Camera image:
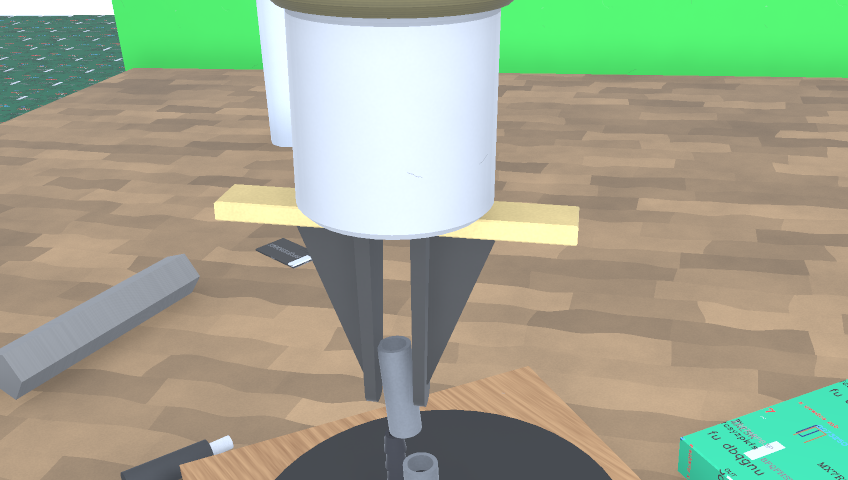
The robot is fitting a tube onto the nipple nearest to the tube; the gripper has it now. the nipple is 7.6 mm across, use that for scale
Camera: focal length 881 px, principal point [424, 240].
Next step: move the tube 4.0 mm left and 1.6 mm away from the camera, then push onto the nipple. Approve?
No. Tilt the tube's back end 2.7° right, pivoting on its bottom. Then make that move, and guide it straight on.
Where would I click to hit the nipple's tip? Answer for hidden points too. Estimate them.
[393, 433]
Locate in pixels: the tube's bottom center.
[405, 429]
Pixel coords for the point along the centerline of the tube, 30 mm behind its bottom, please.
[394, 349]
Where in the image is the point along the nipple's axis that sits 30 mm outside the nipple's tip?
[386, 354]
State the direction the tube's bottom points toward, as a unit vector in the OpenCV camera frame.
[0.11, 0.92, 0.39]
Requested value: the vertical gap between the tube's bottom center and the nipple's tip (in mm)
2.3 mm
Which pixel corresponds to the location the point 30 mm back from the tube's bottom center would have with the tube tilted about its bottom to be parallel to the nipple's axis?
[399, 350]
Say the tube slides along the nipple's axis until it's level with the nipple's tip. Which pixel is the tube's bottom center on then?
[406, 435]
